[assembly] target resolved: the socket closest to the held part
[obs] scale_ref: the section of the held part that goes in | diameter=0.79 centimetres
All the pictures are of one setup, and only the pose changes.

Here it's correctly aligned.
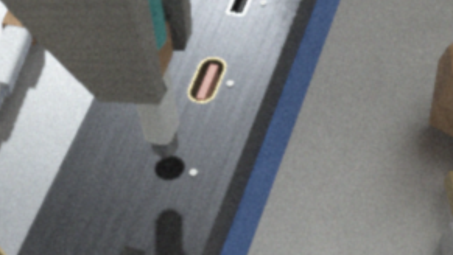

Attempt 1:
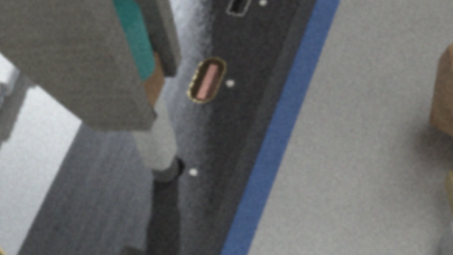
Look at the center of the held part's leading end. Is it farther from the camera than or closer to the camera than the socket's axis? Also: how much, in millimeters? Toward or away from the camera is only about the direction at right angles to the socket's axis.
2 mm closer
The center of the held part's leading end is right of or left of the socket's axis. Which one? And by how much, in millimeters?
1 mm left
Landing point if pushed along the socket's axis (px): [166, 174]
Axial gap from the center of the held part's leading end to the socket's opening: 1 mm

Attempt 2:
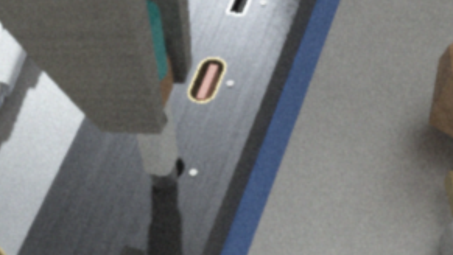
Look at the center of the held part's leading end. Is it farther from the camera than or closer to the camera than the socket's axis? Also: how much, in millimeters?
4 mm closer
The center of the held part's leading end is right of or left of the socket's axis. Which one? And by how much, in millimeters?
2 mm left
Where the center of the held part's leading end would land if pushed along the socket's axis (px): [164, 179]
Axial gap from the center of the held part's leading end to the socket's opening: 1 mm

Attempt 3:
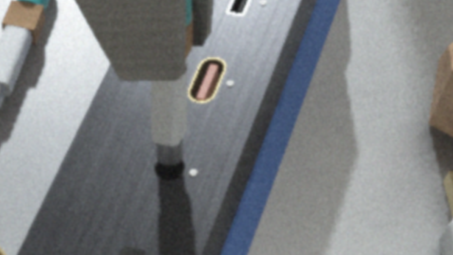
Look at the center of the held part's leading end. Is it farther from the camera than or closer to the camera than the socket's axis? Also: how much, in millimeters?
1 mm farther
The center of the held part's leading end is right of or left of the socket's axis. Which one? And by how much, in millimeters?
1 mm right
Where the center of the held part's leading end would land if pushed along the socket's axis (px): [171, 163]
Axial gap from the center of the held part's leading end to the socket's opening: 3 mm

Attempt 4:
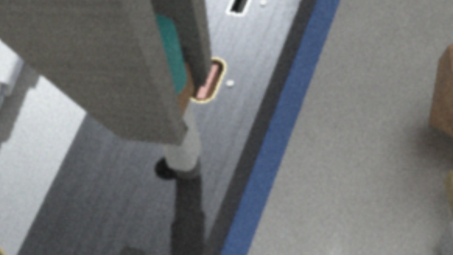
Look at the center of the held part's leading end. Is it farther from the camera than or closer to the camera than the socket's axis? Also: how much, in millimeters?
3 mm closer
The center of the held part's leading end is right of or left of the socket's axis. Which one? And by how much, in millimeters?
5 mm right
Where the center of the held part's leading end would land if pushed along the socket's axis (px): [188, 171]
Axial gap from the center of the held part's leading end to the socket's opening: 1 mm
